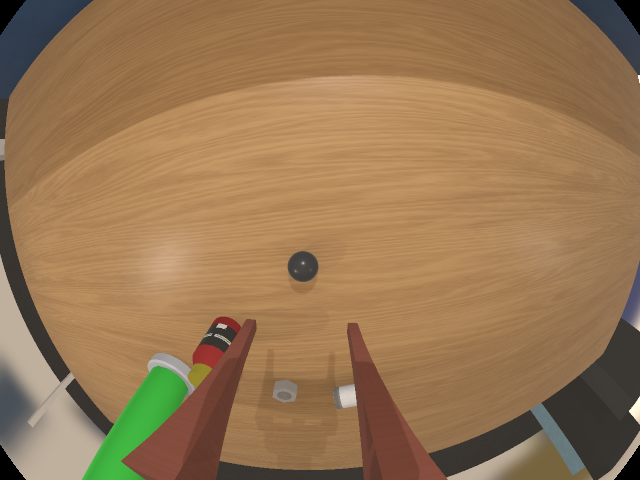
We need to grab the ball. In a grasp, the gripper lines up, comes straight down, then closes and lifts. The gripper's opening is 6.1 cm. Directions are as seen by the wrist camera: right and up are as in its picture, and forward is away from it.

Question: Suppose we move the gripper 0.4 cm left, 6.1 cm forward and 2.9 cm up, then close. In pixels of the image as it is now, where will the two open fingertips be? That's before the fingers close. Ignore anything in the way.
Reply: [268, 269] and [335, 271]

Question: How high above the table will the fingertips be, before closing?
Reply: 2.9 cm

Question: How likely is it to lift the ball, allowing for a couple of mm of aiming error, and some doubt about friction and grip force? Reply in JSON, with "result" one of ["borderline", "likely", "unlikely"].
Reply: {"result": "unlikely"}

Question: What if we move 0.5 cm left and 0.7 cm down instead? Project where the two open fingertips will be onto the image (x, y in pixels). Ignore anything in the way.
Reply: [249, 332] and [339, 336]

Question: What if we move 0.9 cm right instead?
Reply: [269, 324] and [360, 326]

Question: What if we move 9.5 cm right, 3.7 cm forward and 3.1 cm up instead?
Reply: [384, 271] and [448, 270]

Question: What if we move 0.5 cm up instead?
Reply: [255, 317] and [347, 320]
